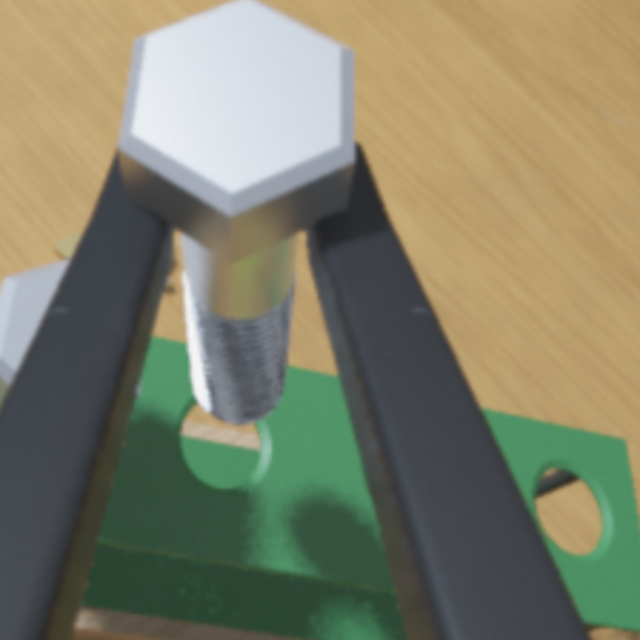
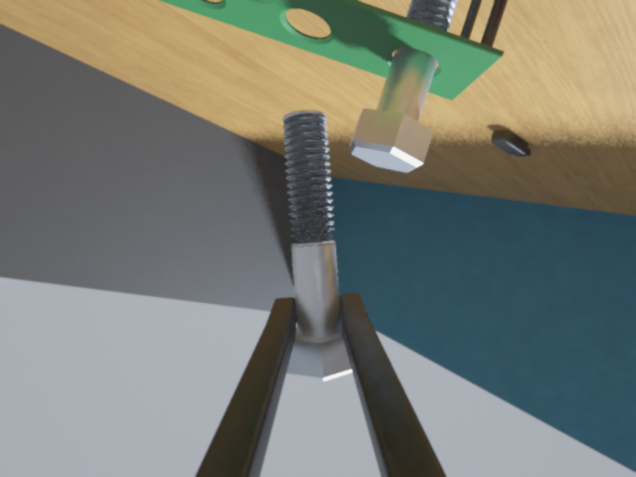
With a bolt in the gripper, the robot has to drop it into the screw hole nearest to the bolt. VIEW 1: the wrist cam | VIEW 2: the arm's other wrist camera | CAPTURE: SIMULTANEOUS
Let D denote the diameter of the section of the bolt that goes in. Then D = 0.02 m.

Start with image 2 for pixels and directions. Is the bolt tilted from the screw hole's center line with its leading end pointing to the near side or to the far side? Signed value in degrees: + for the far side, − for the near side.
4
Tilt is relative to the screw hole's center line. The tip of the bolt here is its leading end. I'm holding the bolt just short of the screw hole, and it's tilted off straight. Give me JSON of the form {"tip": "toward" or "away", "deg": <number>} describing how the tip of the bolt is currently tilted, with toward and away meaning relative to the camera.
{"tip": "away", "deg": 4}
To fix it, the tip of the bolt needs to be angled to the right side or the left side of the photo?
It needs to be angled to the right side.
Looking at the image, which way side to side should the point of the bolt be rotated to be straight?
Right
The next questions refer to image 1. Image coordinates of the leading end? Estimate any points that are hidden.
(239, 380)
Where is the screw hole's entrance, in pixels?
(223, 440)
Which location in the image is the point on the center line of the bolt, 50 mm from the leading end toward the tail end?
(239, 280)
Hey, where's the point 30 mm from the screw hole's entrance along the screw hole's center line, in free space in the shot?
(272, 402)
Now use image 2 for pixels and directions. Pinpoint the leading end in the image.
(304, 116)
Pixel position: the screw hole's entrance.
(306, 27)
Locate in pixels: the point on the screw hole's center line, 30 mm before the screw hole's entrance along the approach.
(285, 93)
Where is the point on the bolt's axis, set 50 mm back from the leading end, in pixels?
(312, 229)
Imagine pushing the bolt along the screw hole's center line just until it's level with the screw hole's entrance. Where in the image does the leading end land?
(330, 36)
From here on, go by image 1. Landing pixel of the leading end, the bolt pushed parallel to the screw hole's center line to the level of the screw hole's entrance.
(182, 430)
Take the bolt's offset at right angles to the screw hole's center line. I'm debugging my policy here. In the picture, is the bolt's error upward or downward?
Upward
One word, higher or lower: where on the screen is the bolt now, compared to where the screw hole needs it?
higher
